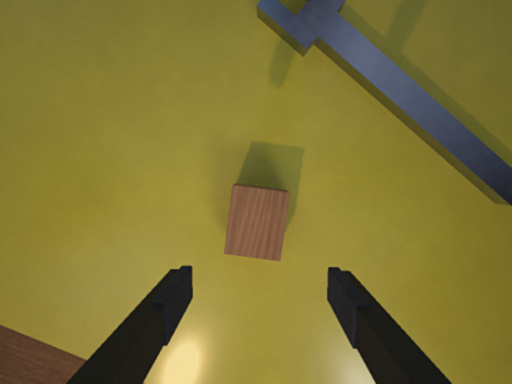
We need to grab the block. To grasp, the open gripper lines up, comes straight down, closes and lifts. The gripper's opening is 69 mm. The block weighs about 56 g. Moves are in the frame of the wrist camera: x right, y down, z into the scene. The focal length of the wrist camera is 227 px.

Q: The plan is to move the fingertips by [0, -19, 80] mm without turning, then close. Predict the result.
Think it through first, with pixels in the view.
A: Open fingertips: [218, 223] and [298, 224]
Their height above the table: 26 mm
Way in: clear.
The fingers overlap it by 6 mm from their tips.
Width at the pads: 50 mm
Once gripped, the pads press on it about 5° from head-on.
Weight: about 56 g
Center of mass: [256, 219], 1 mm horizontally from the middle of where it's gripped
The pads can hold that.
Answer: It's held firmly, and lifts cleanly.
